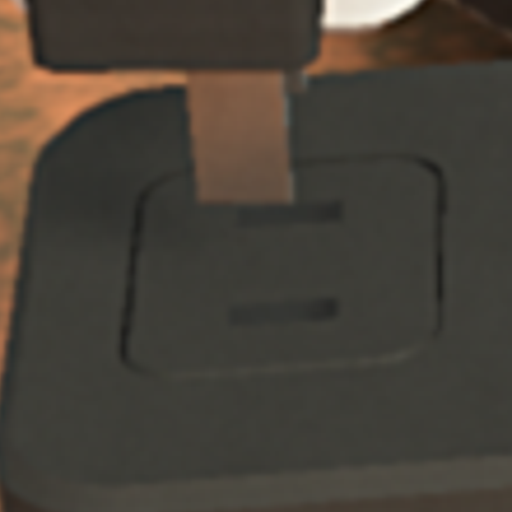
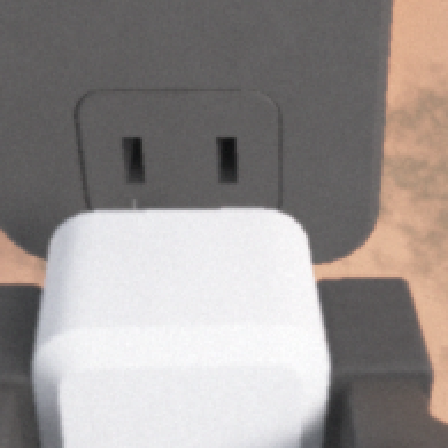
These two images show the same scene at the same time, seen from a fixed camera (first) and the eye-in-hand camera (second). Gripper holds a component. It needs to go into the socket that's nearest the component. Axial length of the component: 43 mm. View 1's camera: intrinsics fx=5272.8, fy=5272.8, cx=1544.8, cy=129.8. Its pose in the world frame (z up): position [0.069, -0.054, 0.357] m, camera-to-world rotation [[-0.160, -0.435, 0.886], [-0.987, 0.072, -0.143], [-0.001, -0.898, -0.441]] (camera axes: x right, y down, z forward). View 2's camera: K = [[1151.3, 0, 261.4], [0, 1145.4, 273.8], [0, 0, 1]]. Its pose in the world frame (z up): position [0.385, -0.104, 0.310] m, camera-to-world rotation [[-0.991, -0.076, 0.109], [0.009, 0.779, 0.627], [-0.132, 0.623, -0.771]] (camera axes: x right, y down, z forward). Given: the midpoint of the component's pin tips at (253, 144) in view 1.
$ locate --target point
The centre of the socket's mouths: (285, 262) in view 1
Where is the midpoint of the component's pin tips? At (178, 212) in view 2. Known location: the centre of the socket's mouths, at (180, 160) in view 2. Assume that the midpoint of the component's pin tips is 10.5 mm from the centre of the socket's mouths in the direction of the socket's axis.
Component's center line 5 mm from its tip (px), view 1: (248, 87)
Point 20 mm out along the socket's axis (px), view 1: (253, 24)
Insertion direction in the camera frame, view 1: [-0.02, 0.84, 0.53]
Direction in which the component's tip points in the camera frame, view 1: [-0.07, 0.79, 0.60]
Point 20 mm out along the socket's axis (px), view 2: (167, 250)
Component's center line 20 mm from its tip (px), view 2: (180, 307)
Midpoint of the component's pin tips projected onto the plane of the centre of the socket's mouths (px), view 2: (184, 167)
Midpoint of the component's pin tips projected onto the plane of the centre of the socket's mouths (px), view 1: (270, 268)
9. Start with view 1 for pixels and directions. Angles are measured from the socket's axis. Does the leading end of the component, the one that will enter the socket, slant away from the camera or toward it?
away
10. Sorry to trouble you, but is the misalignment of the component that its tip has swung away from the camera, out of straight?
Yes
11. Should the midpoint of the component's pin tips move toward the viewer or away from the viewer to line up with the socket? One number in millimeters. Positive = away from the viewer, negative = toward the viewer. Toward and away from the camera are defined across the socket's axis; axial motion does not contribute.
+0.4
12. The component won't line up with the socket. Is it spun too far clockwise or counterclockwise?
It's spun 2° too far clockwise.
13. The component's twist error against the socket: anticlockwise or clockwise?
The twist error is clockwise.
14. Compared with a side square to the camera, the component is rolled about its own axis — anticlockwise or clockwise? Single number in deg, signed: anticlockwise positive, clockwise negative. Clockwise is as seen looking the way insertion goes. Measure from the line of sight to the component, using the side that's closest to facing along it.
-7
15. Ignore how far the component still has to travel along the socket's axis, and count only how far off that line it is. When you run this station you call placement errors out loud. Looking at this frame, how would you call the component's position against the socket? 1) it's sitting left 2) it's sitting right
1
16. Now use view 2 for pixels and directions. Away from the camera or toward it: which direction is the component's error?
Away from the camera.
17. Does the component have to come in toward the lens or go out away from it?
in
